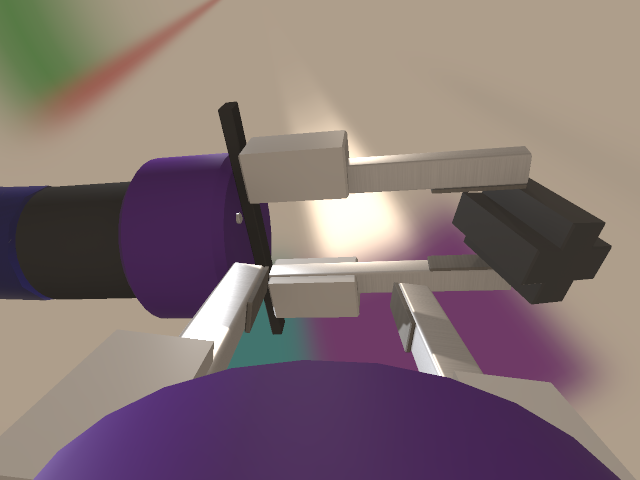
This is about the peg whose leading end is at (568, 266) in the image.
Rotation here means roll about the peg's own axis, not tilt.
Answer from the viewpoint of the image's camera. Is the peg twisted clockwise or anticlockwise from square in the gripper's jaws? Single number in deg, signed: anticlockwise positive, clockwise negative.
-15.0
